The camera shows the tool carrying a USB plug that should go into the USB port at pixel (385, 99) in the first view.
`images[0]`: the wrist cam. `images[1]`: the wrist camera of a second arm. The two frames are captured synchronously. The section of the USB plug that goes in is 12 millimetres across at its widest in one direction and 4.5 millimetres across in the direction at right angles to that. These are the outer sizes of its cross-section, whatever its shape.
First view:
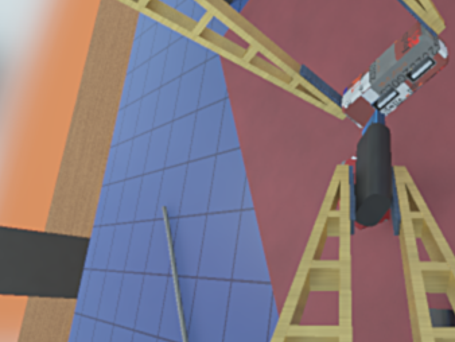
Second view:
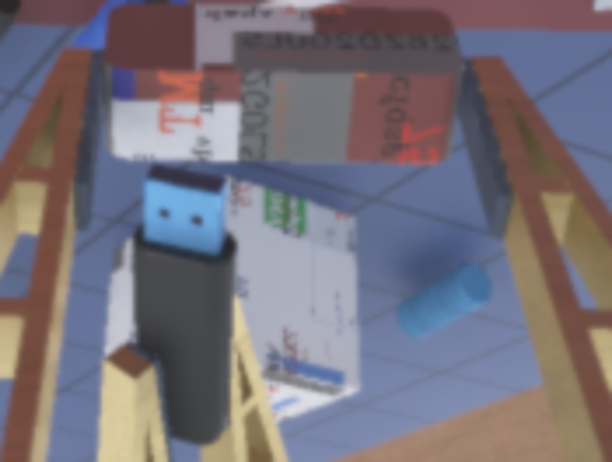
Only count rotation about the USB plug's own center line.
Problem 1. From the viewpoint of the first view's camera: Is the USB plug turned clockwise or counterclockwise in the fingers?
clockwise
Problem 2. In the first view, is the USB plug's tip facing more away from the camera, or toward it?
away
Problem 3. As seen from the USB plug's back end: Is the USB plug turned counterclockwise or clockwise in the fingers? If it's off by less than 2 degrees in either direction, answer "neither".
clockwise
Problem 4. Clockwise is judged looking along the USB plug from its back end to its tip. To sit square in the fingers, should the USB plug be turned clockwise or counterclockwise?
counterclockwise
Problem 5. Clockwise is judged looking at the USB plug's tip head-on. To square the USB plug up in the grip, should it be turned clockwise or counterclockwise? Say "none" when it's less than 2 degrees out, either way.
clockwise
